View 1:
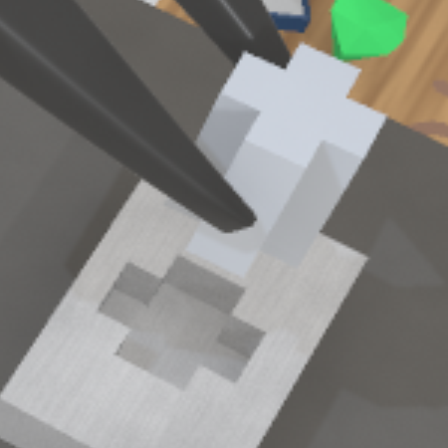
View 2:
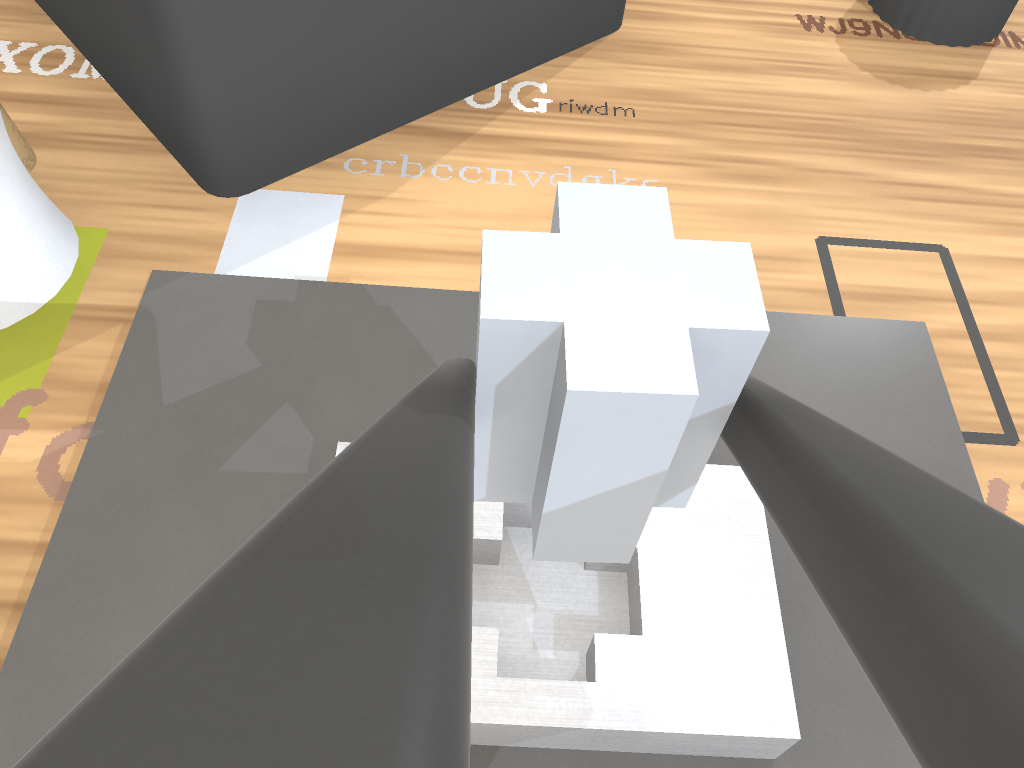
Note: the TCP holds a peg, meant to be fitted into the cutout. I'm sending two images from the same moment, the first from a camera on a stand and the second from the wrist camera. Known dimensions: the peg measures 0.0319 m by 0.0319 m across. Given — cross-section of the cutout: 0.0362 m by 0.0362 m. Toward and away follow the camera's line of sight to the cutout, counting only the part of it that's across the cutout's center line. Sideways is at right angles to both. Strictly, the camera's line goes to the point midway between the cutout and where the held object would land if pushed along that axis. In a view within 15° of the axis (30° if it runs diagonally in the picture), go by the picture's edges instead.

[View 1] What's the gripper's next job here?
It's lined up and straight, so slide it straight in.
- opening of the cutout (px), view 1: (180, 321)
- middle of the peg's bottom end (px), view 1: (241, 216)
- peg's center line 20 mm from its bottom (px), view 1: (270, 163)
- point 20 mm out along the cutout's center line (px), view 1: (206, 275)
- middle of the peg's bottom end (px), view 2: (576, 464)
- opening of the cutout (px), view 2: (546, 585)
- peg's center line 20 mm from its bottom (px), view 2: (595, 387)
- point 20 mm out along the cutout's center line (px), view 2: (558, 538)
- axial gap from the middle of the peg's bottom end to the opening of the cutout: 44.4 mm
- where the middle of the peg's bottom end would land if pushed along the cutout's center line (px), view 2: (547, 582)
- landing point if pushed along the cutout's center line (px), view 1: (182, 322)
